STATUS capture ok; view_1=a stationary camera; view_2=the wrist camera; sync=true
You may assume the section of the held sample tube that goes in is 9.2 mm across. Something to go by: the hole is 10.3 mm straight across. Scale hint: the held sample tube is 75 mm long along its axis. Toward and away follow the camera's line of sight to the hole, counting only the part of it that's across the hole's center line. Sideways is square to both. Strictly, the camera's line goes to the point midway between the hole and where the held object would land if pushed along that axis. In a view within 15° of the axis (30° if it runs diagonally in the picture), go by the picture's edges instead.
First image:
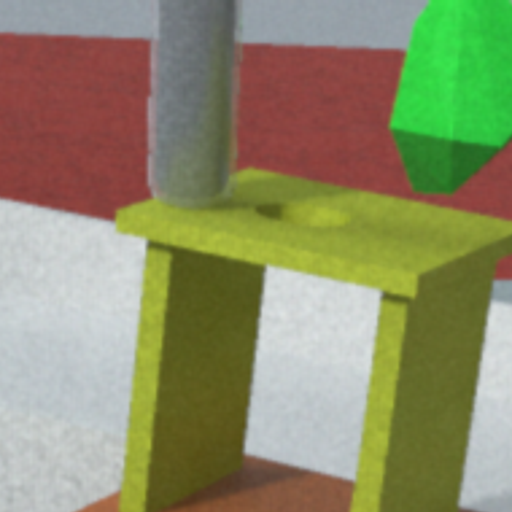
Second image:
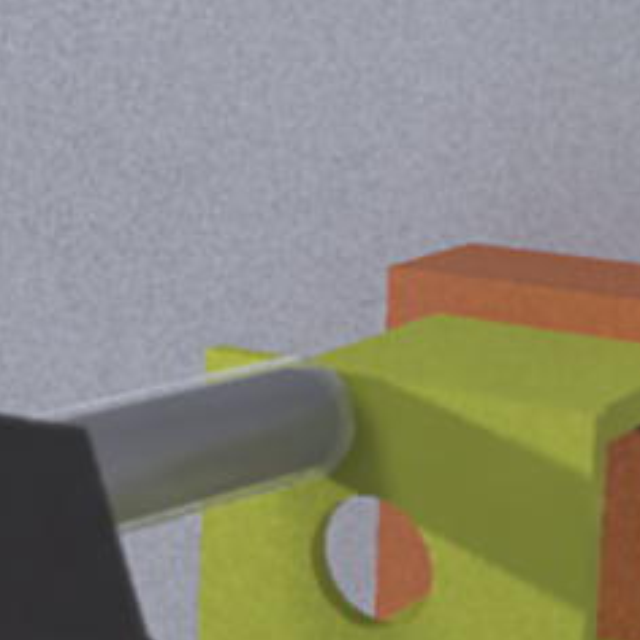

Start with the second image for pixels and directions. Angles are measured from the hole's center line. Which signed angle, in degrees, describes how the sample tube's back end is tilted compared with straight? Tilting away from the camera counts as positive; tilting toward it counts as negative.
+10°

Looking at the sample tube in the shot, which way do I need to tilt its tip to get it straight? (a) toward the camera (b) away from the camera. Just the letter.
b

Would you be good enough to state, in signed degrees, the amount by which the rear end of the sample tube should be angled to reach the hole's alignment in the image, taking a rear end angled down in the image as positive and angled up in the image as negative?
+5°

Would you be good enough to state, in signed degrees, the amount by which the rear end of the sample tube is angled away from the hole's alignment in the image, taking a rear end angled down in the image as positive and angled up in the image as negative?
-5°

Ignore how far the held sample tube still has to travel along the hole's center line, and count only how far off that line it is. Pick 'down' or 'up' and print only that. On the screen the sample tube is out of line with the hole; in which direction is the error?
up
